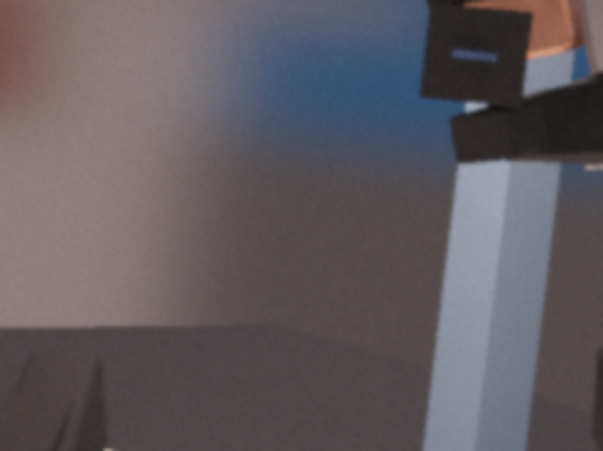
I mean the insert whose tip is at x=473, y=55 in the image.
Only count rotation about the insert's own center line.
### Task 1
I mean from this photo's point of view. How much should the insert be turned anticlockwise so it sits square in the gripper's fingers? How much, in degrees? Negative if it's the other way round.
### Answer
17
